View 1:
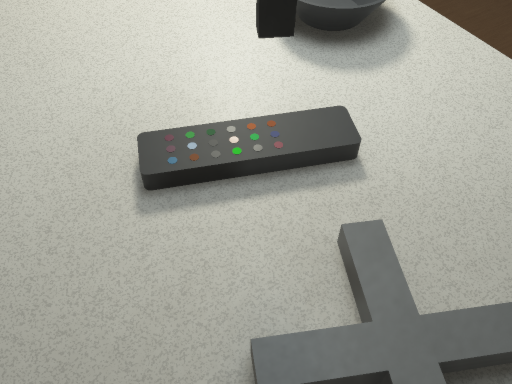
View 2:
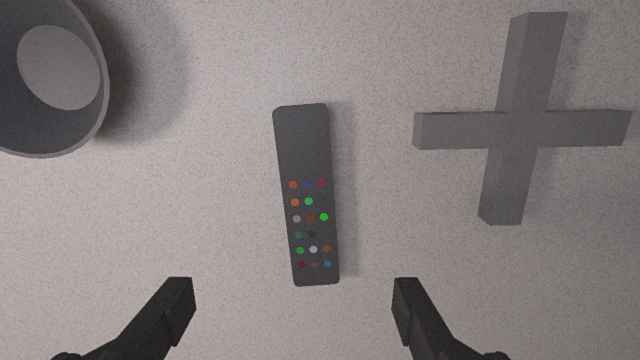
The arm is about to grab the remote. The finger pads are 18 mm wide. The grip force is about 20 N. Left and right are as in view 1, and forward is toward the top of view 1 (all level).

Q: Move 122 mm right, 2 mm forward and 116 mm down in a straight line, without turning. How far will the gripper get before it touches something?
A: All the way
